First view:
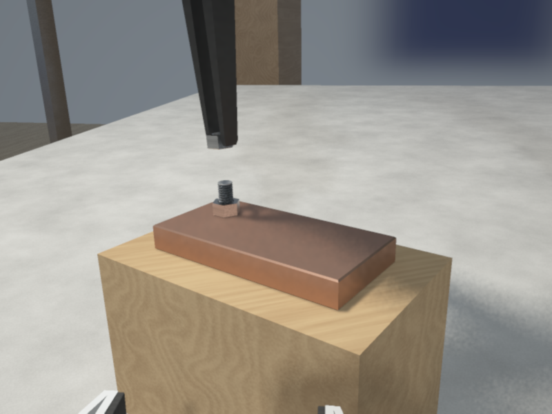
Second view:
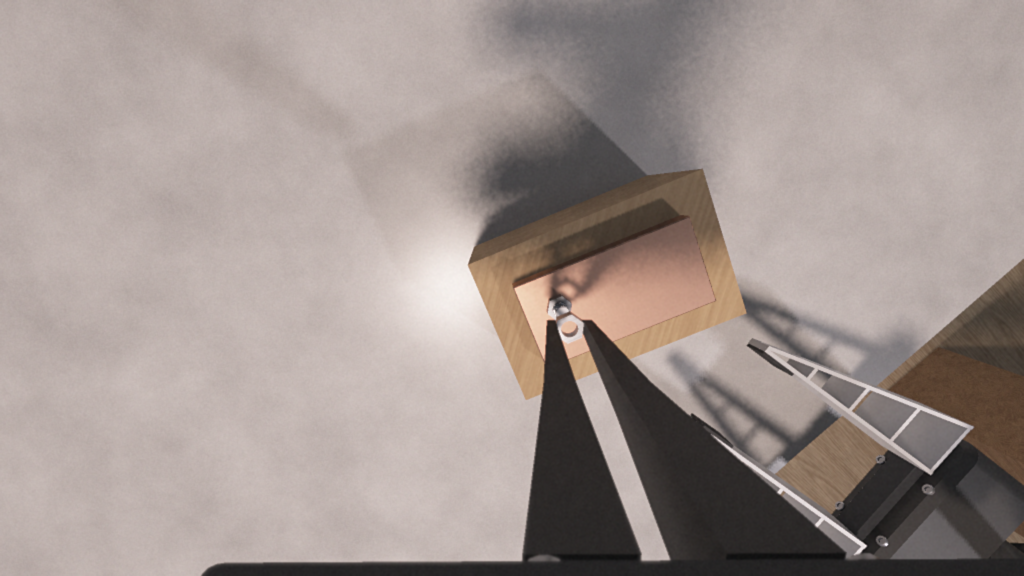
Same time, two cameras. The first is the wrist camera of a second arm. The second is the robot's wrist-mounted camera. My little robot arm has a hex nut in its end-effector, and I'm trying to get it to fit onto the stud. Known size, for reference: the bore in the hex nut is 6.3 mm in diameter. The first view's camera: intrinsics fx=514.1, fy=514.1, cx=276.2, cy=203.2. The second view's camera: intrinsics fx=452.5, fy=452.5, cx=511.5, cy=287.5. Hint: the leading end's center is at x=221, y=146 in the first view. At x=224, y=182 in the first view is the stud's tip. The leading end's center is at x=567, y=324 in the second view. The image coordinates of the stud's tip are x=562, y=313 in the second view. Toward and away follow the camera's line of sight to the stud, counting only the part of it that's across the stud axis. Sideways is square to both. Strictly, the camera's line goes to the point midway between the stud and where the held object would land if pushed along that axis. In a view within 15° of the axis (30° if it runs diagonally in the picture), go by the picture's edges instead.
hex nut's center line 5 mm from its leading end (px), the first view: x=220, y=133
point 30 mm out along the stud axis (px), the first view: x=220, y=103
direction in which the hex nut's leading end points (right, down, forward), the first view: [0.07, 0.95, 0.30]
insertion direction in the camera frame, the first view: [0.02, 0.95, 0.33]
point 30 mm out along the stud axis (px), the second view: x=576, y=336
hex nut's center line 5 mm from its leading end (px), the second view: x=569, y=329
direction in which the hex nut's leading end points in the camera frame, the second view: [0.00, -0.23, 0.97]
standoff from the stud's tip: 14.0 mm
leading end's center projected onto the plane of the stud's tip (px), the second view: x=562, y=315
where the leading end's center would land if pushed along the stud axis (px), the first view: x=223, y=182
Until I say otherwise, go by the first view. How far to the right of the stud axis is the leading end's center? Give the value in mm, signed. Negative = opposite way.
-0.6
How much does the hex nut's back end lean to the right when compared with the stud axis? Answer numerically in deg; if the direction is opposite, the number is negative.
-3
